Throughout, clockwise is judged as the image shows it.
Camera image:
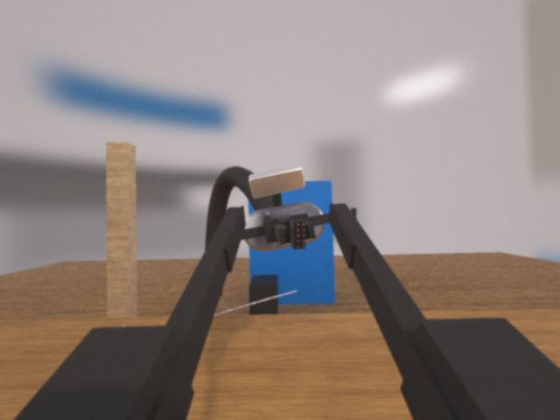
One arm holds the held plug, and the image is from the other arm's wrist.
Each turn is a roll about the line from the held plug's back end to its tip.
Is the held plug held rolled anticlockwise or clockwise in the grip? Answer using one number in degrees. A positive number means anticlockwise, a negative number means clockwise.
-9

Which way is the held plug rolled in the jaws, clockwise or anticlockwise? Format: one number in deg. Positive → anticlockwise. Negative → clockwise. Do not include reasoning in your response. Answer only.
-9

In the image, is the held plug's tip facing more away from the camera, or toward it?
toward
